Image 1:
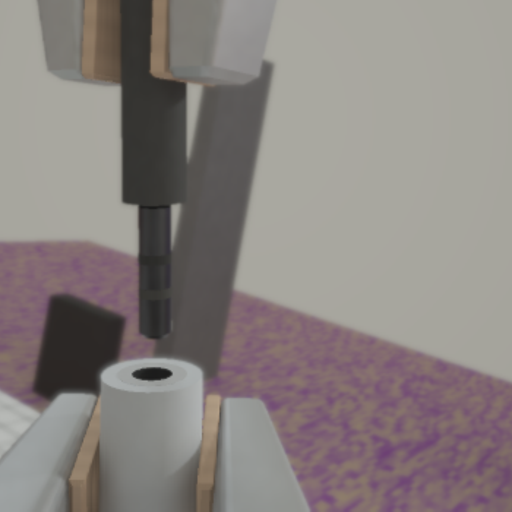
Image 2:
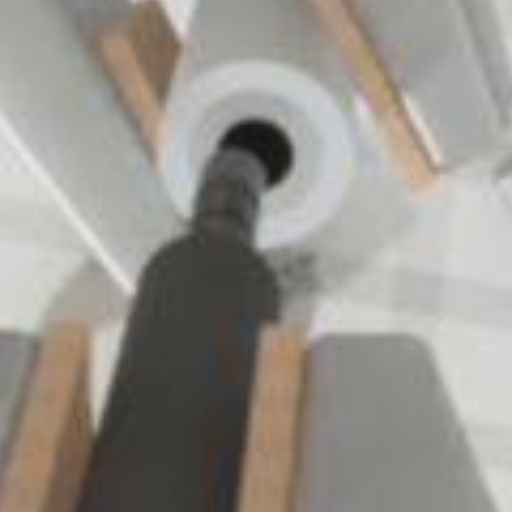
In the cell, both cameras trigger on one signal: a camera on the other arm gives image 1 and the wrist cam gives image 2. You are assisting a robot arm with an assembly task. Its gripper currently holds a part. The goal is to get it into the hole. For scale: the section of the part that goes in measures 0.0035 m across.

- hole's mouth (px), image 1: (152, 374)
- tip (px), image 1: (155, 336)
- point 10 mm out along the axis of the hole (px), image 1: (153, 278)
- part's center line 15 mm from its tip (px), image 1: (154, 191)
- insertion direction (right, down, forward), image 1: [-0.02, 1.00, -0.01]
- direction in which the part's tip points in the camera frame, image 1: [0.00, 1.00, 0.02]
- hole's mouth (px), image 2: (255, 154)
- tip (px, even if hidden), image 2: (232, 177)
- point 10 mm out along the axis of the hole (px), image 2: (240, 242)
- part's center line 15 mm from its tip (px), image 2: (205, 313)
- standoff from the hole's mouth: 4.3 mm
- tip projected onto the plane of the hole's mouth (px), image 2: (239, 141)
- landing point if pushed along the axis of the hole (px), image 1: (154, 377)
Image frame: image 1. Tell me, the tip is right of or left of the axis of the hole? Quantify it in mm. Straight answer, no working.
0.3 mm right
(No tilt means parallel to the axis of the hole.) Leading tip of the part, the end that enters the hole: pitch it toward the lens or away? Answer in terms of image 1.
Toward the lens
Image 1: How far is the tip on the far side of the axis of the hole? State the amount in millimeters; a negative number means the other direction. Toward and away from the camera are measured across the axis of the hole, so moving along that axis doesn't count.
-1.1
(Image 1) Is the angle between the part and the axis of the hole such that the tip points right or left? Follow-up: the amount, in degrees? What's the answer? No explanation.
1° right
